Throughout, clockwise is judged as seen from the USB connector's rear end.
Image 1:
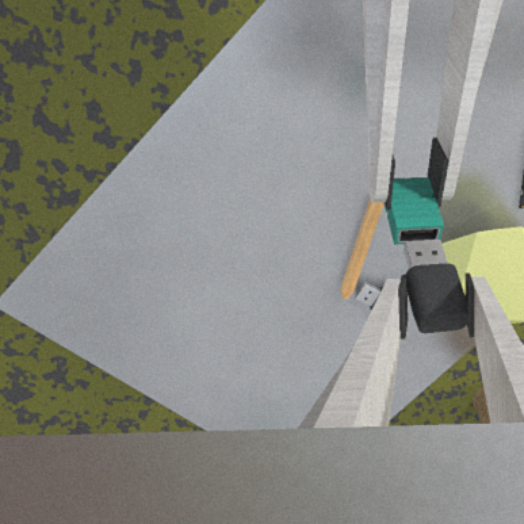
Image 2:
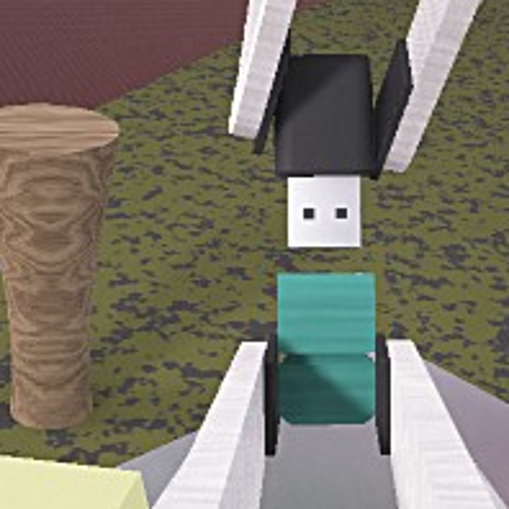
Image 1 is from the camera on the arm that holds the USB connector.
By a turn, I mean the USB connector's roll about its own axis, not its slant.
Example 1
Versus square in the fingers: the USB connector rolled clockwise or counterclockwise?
Clockwise

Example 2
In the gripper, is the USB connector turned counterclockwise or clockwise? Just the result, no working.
Clockwise
